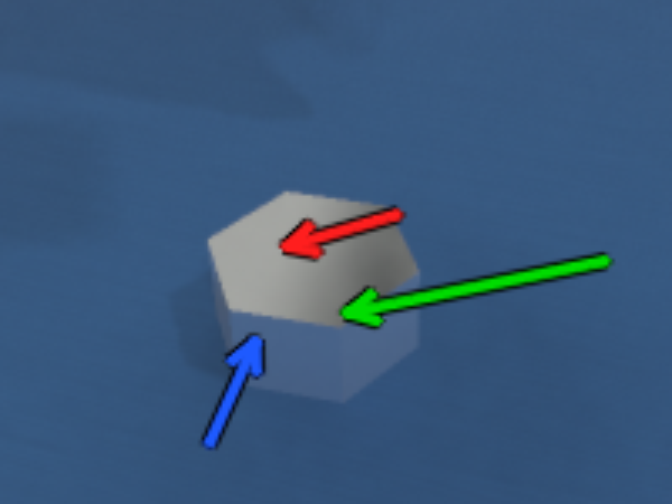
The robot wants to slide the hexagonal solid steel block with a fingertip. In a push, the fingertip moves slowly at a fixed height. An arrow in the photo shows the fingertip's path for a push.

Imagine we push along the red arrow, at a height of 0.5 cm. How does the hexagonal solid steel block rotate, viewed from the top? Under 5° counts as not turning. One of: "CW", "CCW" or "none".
CCW
